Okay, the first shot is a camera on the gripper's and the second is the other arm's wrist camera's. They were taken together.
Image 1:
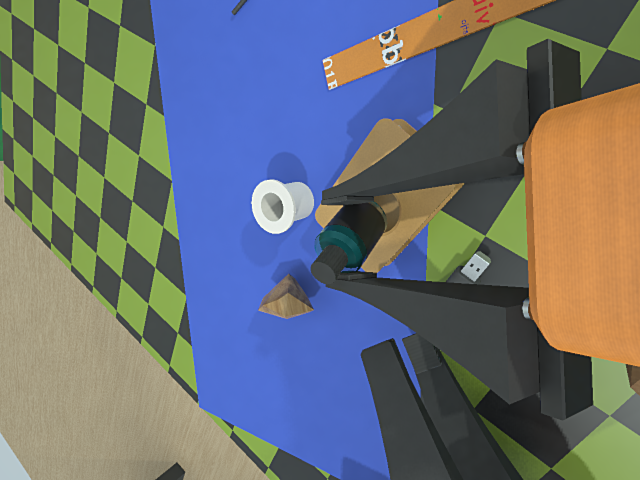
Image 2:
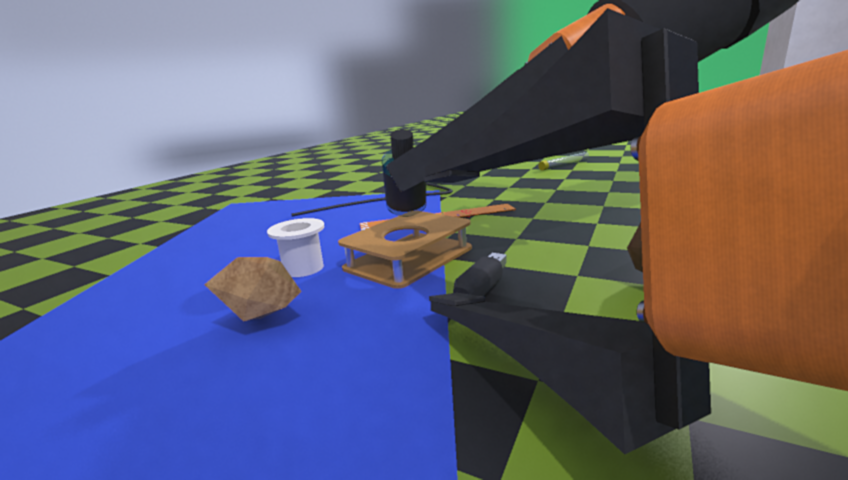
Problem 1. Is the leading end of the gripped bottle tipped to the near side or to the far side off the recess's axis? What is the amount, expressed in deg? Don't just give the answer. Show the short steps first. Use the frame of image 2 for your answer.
If it were straight, the gripped bottle would be seen about 74° from end-on
It's seen about 54° from end-on
Its back end leans 74 - 54 = 20° to the near side, so its leading end points to the far side
So: 20° to the far side
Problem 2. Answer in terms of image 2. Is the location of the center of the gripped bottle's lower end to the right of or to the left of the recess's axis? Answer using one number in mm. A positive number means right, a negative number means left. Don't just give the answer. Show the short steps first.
Leading end at x=406, y=206, recess at x=405, y=233
Gap along the axis ≈ 15.8 mm
Pushed straight in, it lands at x=408, y=232
Its miss has a component of 3.9 px right
Scale that way ≈ 1.72 px/mm
Offset = 3.9 / 1.72 = 2.3 mm
So: 2.3
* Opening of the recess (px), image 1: x=376, y=210
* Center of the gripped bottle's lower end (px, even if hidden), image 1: x=366, y=215
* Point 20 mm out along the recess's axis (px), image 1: x=357, y=217
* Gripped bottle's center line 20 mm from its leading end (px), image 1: x=348, y=239
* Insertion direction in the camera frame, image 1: [0.55, -0.23, 0.80]
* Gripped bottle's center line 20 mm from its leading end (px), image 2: x=404, y=176
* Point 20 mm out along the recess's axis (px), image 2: x=402, y=199
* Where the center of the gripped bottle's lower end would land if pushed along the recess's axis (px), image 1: x=380, y=210
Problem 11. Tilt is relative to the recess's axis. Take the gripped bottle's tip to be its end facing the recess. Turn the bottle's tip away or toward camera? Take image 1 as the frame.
away
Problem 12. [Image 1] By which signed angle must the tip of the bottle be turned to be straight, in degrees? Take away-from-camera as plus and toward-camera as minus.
+6°
